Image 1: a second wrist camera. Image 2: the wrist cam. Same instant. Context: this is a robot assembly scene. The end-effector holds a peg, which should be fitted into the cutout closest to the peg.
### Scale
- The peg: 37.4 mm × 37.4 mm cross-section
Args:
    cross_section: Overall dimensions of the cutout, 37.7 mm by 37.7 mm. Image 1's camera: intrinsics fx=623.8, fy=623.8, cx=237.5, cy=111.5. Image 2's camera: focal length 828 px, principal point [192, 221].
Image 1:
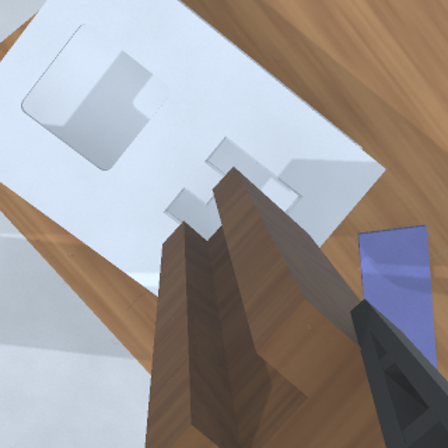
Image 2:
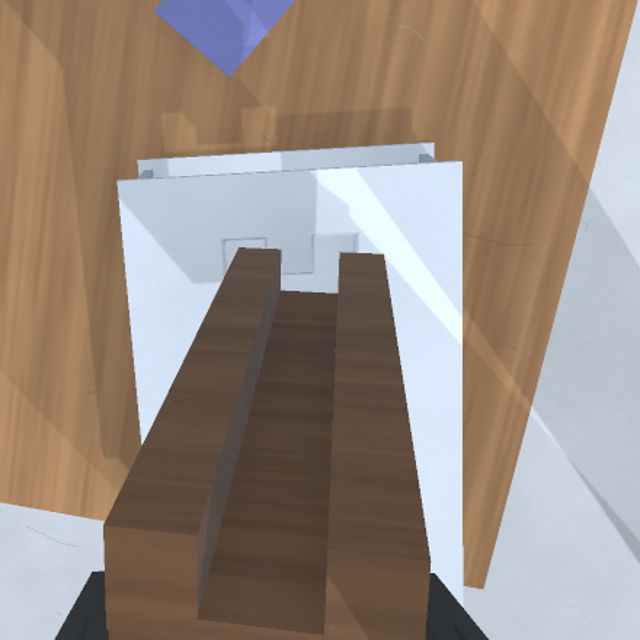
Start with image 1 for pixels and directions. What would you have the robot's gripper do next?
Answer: Tilt the peg's back end 4° to the left and 4° away from the viewer, pivoting on its tip. Roll it 4° anticlockwise, as seen from its back end. Move the peg 4.9 mm toward the viewer. Then push it straight in.
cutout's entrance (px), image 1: [233, 204]
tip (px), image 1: [236, 239]
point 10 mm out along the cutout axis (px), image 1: [234, 212]
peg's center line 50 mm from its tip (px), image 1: [253, 289]
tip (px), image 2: [308, 318]
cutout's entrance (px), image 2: [292, 300]
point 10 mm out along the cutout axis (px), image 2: [293, 311]
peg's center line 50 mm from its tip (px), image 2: [296, 401]
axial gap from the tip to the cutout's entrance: 25.6 mm
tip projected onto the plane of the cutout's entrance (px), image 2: [303, 289]
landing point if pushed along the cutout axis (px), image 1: [234, 216]
